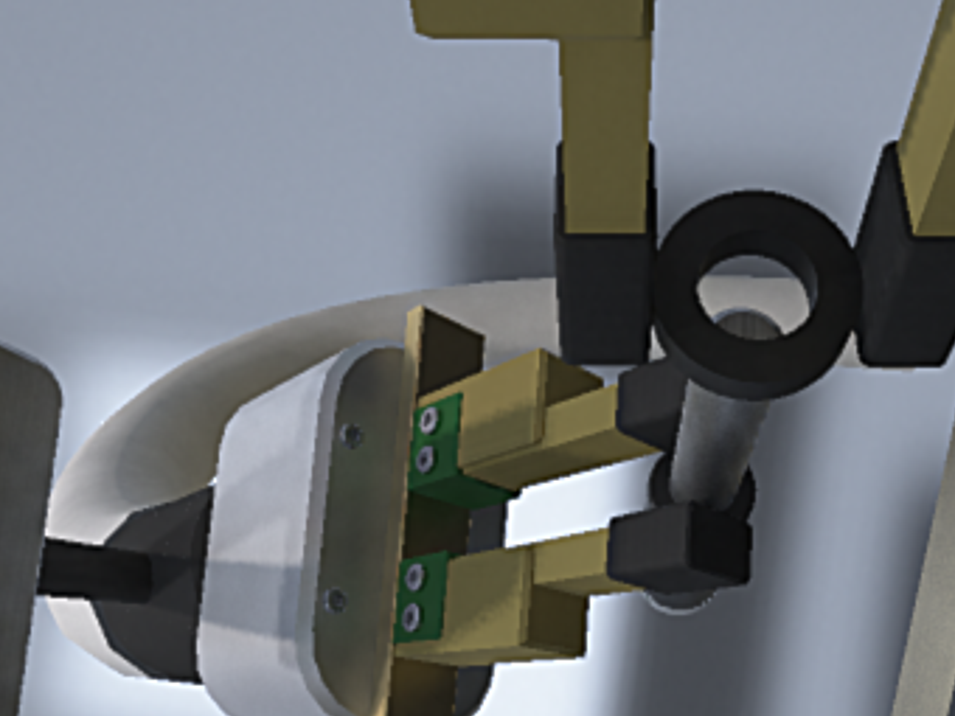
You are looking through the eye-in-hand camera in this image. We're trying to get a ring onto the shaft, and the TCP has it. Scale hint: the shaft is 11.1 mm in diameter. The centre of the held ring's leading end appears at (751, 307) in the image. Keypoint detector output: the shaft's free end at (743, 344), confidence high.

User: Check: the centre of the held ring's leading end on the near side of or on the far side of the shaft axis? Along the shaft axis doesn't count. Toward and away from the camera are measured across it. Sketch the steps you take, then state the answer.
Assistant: Leading end at (751, 307), shaft at (743, 344)
Gap along the axis ≈ 1.3 mm
Pushed straight on, it lands at (749, 313)
Its miss has a component of 31.3 px to the far side
Scale that way ≈ 7.75 px/mm
Offset = 31.3 / 7.75 = 4.0 mm
Final answer: Far side
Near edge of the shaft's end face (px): (734, 376)
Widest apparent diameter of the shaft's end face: 72 px
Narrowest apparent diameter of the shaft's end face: 65 px
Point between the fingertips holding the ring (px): (750, 317)
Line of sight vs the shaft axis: 30°
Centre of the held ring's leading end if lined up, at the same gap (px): (744, 338)
